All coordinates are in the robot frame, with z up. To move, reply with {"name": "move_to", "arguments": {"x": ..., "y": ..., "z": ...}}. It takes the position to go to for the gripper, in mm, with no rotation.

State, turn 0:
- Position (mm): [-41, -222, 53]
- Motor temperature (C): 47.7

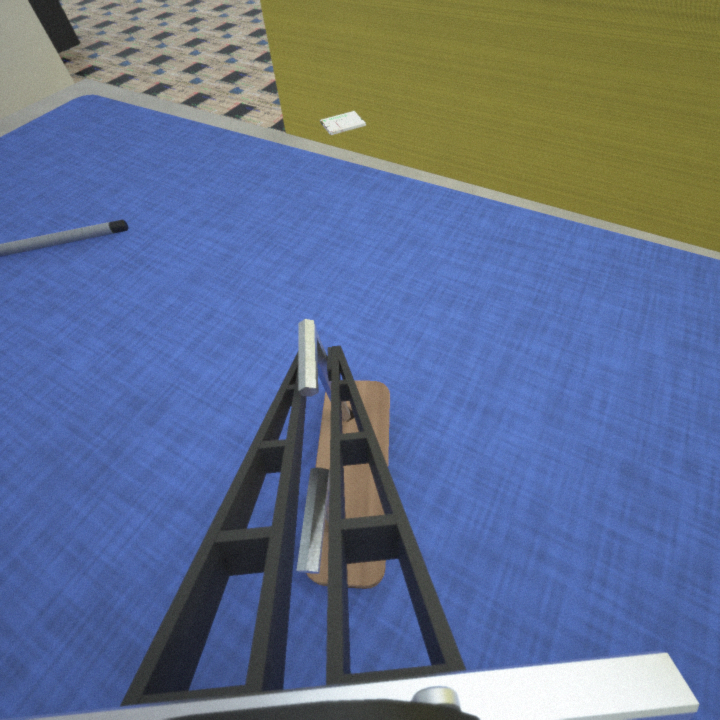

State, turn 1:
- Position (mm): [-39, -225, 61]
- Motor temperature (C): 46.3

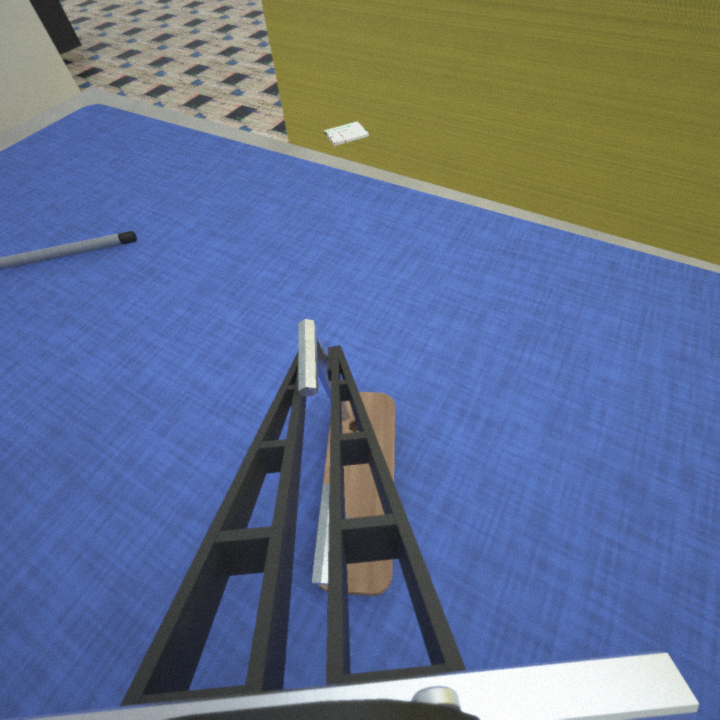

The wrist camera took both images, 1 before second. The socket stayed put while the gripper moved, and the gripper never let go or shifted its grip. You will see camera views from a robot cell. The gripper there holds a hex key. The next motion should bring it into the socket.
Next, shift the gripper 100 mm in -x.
{"name": "move_to", "arguments": {"x": -139, "y": -225, "z": 61}}

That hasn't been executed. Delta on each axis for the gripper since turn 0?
[2, -3, 8]

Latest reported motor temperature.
46.3 C
